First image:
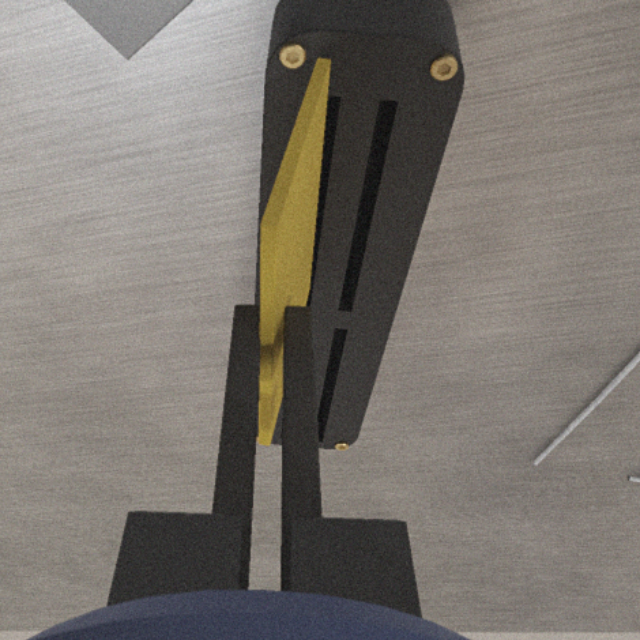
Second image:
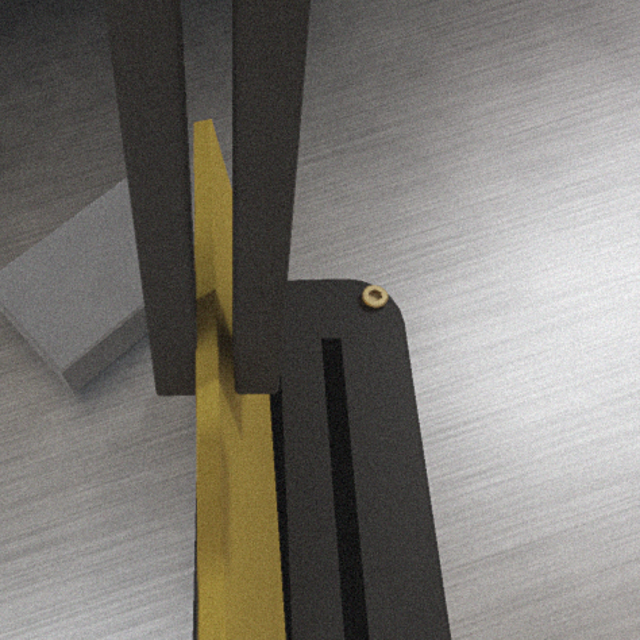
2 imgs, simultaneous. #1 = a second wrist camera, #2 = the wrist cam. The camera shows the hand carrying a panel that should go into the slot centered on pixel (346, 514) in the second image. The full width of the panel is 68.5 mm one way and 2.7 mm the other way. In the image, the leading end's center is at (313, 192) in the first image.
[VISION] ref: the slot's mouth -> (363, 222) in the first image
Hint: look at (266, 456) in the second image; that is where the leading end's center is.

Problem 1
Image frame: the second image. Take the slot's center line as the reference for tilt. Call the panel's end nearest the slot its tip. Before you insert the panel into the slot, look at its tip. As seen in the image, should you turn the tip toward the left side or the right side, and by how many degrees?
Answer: The left side, 8 degrees
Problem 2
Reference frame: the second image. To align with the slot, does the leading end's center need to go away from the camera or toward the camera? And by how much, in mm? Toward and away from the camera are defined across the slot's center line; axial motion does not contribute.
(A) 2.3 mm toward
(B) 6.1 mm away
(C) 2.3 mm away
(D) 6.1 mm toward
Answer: D
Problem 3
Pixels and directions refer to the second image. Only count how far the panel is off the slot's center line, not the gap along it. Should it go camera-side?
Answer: Yes.
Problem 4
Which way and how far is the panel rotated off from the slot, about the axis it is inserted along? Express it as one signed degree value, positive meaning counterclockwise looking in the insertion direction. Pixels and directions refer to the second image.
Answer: +2°
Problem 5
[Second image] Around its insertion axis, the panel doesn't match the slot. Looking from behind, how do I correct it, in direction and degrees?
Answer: Clockwise by 2°
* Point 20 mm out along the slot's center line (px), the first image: (364, 281)
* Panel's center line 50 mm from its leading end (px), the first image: (266, 355)
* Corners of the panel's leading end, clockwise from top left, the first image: (317, 58), (331, 60), (309, 288), (300, 286)
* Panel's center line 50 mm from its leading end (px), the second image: (207, 329)
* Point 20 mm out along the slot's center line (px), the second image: (360, 483)
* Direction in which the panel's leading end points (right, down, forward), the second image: [0.26, 0.48, 0.84]
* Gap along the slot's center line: 1.6 mm
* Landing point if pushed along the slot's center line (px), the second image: (266, 459)
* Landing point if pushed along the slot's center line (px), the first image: (313, 187)
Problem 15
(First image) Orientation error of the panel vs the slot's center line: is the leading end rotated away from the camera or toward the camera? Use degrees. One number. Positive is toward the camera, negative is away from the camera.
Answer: -1
